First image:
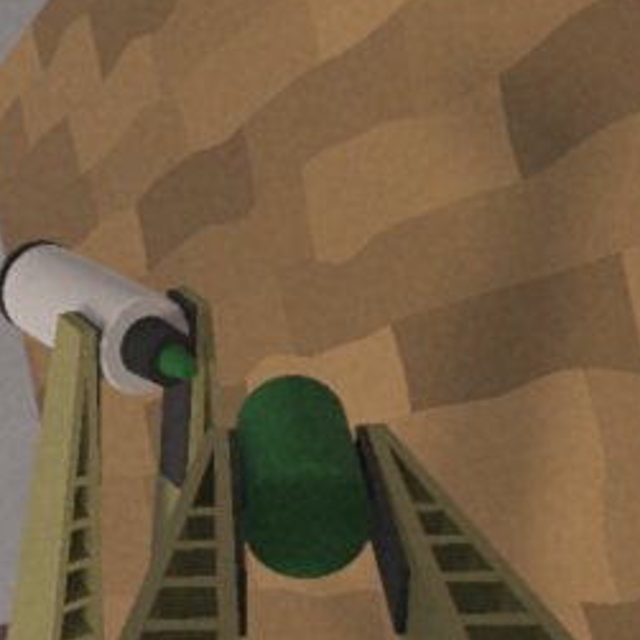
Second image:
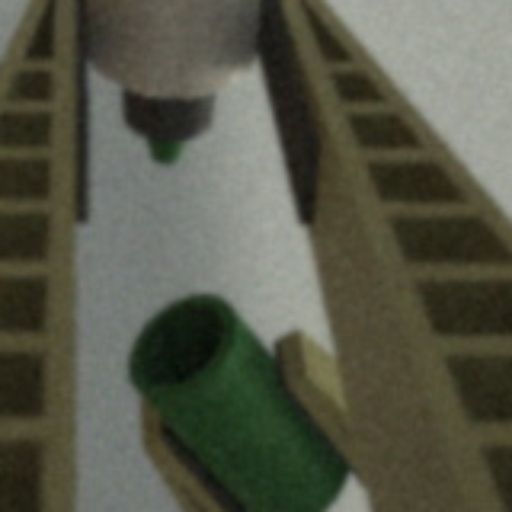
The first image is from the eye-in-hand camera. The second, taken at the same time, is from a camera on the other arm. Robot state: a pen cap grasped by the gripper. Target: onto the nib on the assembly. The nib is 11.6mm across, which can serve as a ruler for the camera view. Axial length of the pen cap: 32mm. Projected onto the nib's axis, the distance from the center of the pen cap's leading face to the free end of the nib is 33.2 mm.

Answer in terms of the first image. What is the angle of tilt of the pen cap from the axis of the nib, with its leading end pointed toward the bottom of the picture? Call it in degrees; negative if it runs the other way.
-18
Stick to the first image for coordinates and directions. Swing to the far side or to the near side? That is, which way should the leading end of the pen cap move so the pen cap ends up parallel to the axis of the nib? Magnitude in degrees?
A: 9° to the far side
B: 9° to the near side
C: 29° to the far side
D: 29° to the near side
D
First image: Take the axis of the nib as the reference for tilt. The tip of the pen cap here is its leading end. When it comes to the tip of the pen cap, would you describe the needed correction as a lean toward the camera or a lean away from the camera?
Toward
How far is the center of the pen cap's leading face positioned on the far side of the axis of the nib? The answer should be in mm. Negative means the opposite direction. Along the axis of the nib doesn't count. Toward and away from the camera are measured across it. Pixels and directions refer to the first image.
-4.3
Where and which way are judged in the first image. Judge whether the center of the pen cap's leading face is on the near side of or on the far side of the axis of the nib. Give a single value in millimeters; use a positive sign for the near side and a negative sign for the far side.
+4.3
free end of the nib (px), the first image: x=191, y=370
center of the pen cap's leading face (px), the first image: x=291, y=426
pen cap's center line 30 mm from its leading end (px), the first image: x=306, y=516
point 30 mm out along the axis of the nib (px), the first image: x=296, y=427
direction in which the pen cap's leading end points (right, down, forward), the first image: [0.03, -0.44, 0.90]
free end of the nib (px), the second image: x=165, y=155
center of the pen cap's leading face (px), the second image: x=180, y=344
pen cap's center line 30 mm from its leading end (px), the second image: x=290, y=468
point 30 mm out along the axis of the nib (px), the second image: x=155, y=339
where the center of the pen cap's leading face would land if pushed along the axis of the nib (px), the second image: x=193, y=143
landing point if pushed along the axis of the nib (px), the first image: x=173, y=361
